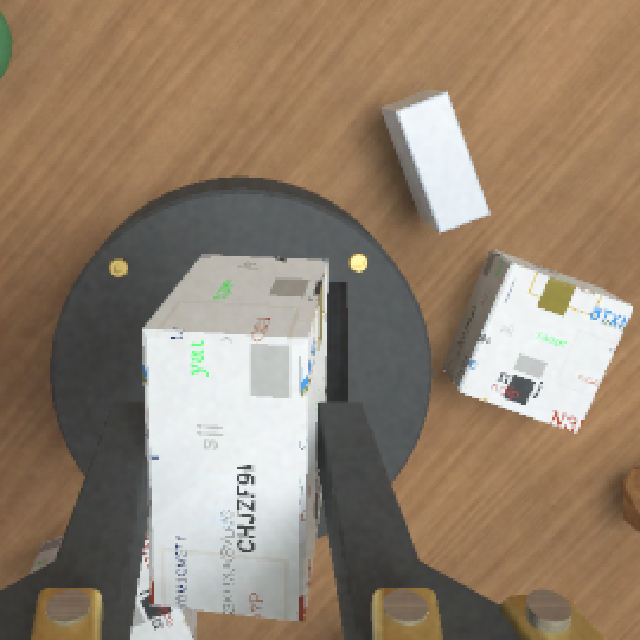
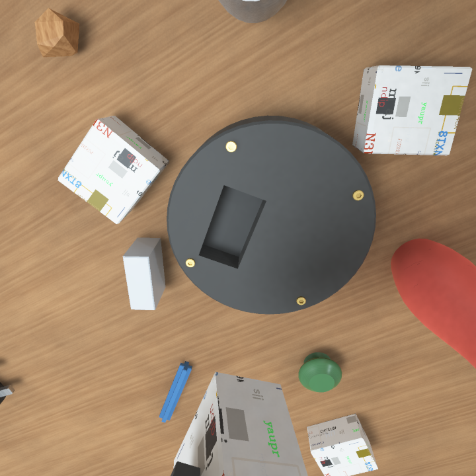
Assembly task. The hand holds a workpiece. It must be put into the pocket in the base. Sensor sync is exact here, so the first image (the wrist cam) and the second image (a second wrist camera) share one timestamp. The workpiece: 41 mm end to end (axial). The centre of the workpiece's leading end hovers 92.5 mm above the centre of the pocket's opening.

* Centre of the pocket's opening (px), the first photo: (307, 355)
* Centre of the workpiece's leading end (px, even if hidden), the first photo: (264, 368)
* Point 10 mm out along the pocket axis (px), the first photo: (310, 366)
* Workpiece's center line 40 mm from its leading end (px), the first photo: (224, 480)
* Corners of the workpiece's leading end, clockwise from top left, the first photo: (207, 258), (323, 262), (320, 475), (210, 466)
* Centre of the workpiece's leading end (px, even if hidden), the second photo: (224, 421)
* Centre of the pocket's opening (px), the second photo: (231, 229)
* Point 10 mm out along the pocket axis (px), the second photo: (229, 236)
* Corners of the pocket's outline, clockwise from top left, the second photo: (223, 185), (266, 200), (237, 268), (198, 255)
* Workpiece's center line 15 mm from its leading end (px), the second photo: (229, 466)
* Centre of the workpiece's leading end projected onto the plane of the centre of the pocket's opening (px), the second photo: (238, 280)
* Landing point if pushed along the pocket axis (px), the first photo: (255, 260)
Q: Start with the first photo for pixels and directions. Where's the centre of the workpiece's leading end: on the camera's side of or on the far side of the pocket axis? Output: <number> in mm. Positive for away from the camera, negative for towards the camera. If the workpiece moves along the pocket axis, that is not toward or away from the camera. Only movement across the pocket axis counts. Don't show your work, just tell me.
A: -31.2
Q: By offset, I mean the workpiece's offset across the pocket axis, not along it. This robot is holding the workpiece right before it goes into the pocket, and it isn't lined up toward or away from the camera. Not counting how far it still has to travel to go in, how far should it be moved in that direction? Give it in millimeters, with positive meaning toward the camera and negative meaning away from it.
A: -31.2 mm
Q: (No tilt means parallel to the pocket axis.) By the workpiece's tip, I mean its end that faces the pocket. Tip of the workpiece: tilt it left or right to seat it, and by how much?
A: Left by 10°
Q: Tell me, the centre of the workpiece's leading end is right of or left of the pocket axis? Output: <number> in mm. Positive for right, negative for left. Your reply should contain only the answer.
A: -10.1
